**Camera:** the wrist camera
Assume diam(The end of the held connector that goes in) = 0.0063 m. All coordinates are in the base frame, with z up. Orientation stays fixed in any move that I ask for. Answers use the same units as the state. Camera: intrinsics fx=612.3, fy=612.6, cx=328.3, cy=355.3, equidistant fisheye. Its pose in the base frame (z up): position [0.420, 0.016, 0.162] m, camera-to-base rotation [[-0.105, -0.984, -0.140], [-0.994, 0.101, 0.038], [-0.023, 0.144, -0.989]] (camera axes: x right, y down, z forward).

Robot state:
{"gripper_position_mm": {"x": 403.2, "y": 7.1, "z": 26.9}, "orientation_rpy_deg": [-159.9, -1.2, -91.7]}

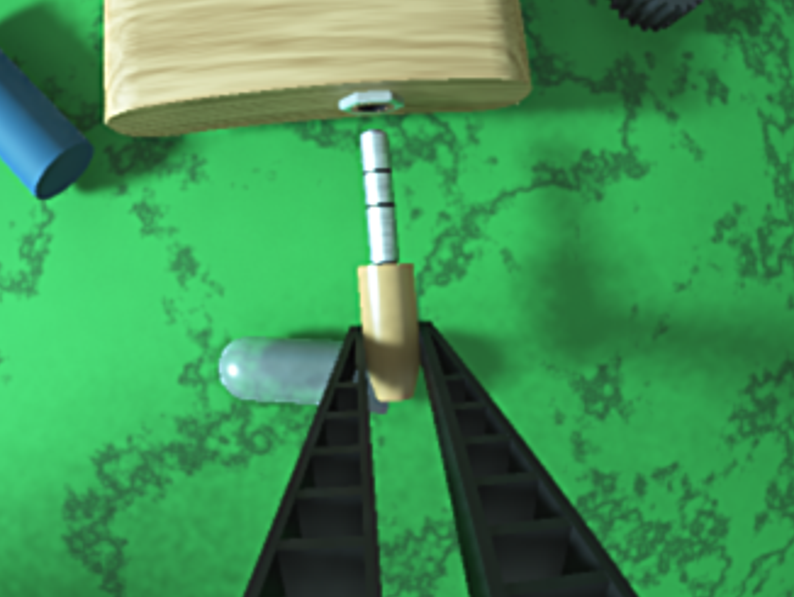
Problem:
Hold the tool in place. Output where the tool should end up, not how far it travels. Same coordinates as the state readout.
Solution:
{"x": 403.2, "y": 7.1, "z": 26.9}
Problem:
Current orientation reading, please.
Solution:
[-159.9, -1.2, -91.7]
